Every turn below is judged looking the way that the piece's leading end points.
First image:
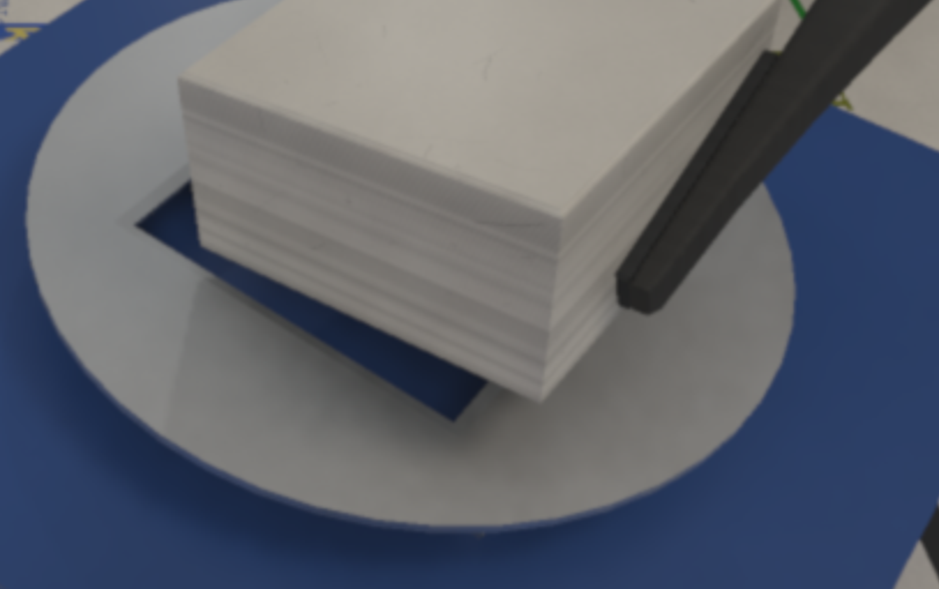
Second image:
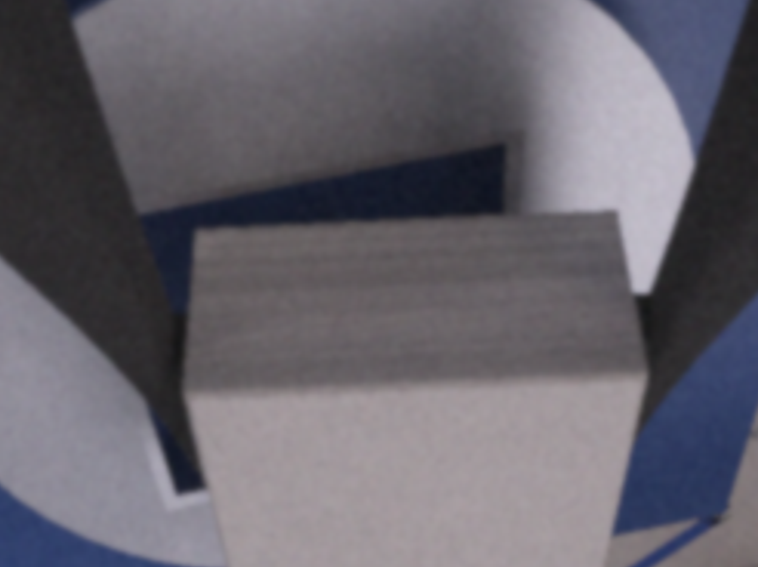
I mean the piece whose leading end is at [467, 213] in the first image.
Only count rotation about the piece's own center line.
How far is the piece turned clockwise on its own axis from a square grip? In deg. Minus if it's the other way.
0.0

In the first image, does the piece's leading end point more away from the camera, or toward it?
Away
